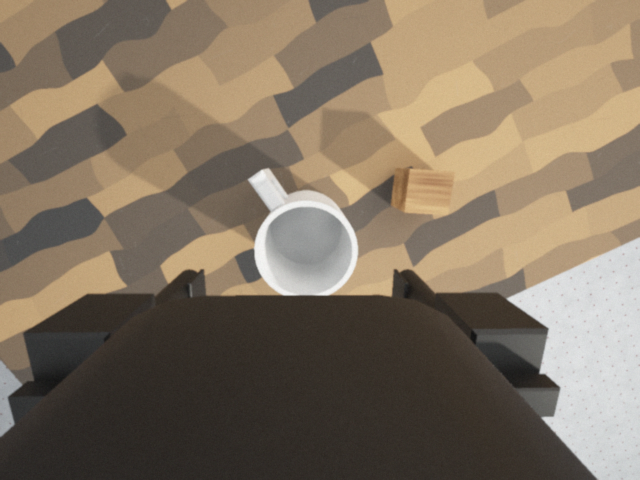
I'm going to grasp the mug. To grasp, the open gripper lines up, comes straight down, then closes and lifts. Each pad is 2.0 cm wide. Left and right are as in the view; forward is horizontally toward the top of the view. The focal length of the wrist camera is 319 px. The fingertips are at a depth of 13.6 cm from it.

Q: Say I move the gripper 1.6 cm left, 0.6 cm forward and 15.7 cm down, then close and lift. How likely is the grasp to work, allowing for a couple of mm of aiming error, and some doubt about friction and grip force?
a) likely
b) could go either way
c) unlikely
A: c

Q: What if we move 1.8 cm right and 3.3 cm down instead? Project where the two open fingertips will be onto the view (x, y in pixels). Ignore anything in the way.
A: [260, 265] and [408, 265]

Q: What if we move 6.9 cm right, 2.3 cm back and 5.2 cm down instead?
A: [350, 289] and [477, 289]

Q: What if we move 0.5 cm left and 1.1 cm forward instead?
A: [192, 265] and [382, 265]

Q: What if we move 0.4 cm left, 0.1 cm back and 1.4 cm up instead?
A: [185, 308] and [391, 307]

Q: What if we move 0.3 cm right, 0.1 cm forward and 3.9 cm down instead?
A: [234, 259] and [379, 259]

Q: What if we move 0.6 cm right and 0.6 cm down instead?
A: [224, 284] and [401, 284]

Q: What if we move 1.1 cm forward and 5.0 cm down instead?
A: [231, 237] and [370, 238]

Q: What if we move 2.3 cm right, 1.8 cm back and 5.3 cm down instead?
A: [275, 282] and [405, 282]
